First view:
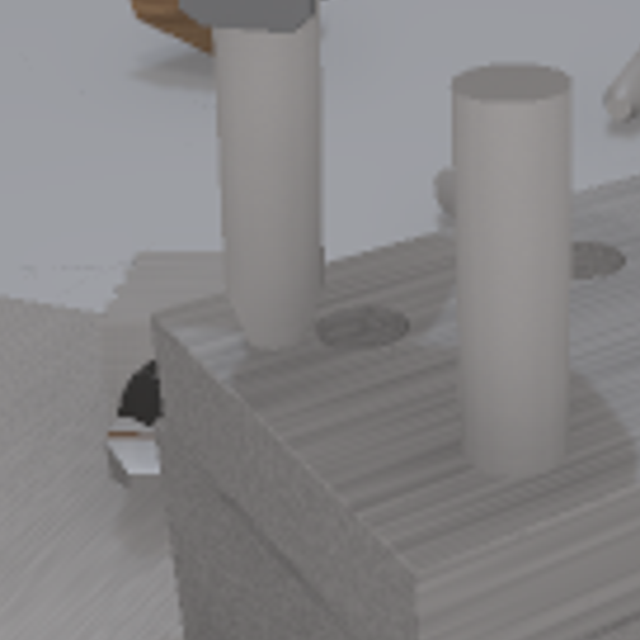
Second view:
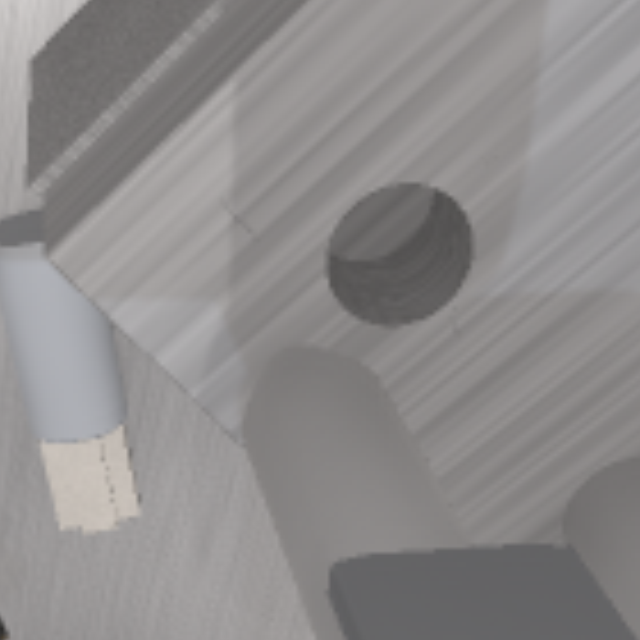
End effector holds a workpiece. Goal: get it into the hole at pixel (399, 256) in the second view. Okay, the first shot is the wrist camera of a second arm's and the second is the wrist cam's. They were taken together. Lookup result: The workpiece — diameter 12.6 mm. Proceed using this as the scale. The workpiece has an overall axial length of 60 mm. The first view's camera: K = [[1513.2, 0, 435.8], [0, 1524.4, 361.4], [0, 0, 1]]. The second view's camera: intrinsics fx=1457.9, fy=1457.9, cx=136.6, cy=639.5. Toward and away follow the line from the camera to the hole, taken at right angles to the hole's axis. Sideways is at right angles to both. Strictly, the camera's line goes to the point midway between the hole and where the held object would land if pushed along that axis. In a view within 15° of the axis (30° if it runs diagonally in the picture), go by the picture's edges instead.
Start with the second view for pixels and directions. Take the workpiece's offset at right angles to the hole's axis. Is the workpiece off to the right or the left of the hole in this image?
The left

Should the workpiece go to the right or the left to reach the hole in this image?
The right

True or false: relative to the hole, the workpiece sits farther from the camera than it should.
True

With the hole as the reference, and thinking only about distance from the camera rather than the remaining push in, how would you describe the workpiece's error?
Further from the camera than the target

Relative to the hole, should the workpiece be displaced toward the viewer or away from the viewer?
Toward the viewer

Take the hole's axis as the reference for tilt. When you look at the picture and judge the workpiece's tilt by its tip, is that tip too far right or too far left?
The tip is too far left.

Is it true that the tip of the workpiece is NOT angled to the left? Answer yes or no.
no

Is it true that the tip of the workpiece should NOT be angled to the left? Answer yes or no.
yes
